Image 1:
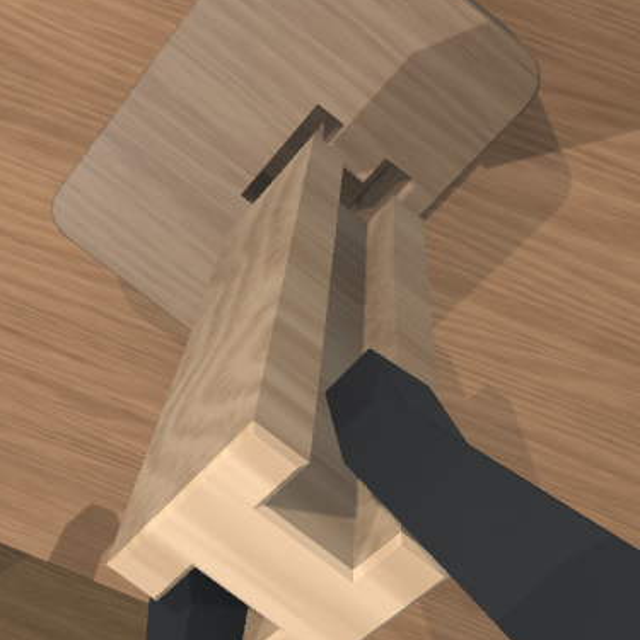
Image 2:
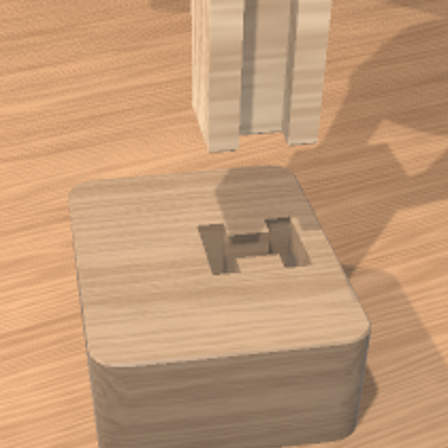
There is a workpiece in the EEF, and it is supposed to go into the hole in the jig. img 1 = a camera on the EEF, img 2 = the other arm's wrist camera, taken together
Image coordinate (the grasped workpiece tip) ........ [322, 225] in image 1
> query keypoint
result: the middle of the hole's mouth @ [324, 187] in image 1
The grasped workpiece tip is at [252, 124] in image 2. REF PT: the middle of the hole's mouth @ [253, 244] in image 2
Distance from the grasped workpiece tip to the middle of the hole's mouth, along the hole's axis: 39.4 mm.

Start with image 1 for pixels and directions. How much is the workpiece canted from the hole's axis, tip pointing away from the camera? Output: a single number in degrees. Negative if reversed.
-2

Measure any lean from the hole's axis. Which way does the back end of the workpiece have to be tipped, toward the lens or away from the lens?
Toward the lens
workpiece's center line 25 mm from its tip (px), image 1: [316, 266]
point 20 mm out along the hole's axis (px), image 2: [255, 187]
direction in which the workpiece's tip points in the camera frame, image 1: [0.25, -0.45, 0.86]

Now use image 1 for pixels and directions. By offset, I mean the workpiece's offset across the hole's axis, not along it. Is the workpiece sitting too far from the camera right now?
No

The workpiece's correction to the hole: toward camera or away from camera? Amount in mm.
Away from camera, 2.3 mm.
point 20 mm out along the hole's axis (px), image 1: [323, 209]

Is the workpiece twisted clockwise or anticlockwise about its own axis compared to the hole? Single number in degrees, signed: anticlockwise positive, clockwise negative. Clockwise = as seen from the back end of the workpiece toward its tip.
0
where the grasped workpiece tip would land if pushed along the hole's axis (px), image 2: [247, 242]
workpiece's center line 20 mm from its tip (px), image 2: [255, 56]
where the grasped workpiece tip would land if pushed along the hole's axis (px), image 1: [324, 179]

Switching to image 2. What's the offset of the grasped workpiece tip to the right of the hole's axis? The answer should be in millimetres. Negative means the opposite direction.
-1.8
